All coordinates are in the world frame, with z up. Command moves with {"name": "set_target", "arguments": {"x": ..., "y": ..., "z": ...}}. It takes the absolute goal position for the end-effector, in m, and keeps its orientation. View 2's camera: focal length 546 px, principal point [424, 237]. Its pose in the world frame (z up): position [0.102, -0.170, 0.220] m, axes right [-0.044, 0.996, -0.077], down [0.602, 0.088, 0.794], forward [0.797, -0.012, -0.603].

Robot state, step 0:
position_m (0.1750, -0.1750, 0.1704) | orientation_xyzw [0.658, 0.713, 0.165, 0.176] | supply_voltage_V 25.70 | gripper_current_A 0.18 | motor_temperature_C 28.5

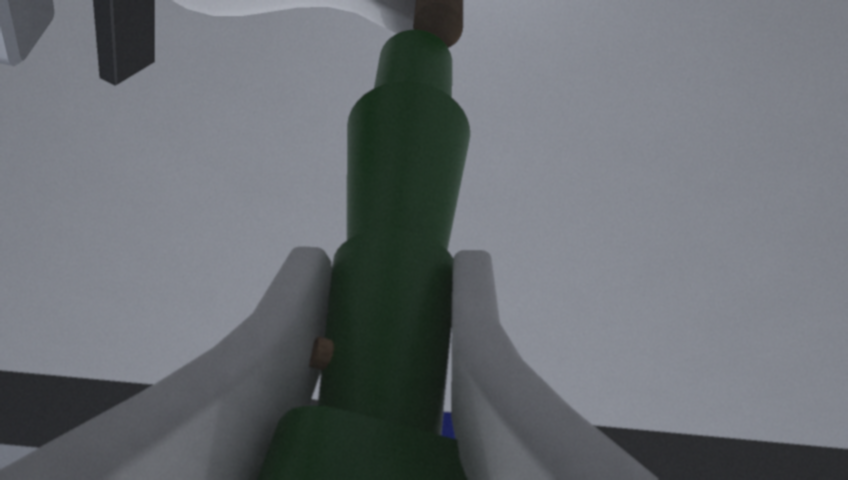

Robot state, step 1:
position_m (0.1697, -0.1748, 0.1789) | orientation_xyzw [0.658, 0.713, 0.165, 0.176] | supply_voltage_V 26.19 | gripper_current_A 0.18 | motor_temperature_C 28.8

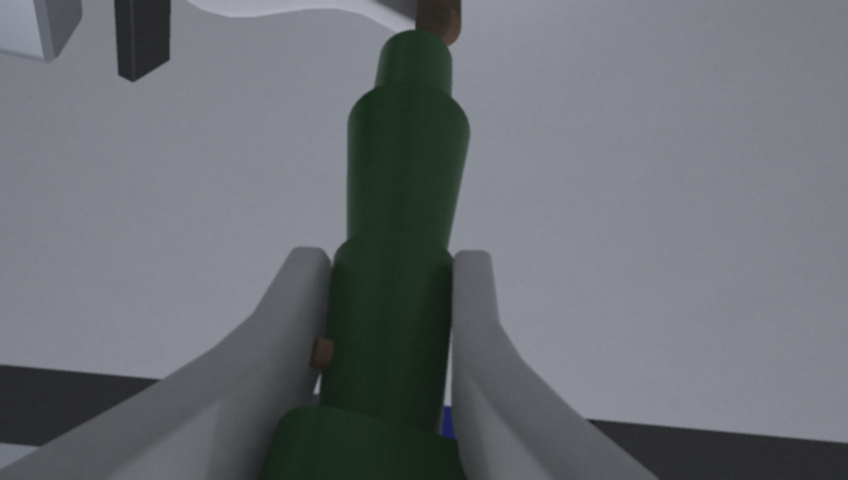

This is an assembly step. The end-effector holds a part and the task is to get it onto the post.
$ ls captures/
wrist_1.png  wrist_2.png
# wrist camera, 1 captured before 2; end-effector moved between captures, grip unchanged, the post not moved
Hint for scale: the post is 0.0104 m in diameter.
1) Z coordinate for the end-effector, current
0.1789 m
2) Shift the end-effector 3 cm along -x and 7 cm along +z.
{"name": "set_target", "arguments": {"x": 0.1397, "y": -0.1748, "z": 0.2489}}
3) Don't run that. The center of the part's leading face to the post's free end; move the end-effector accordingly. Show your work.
Now at (0.1697, -0.1748, 0.1789)
Move by (-0.0017, 0.0039, -0.0116)
x: 0.1697 - 0.0017 = 0.1680
y: -0.1748 + 0.0039 = -0.1709
z: 0.1789 - 0.0116 = 0.1673
Final answer: {"name": "set_target", "arguments": {"x": 0.1680, "y": -0.1709, "z": 0.1673}}
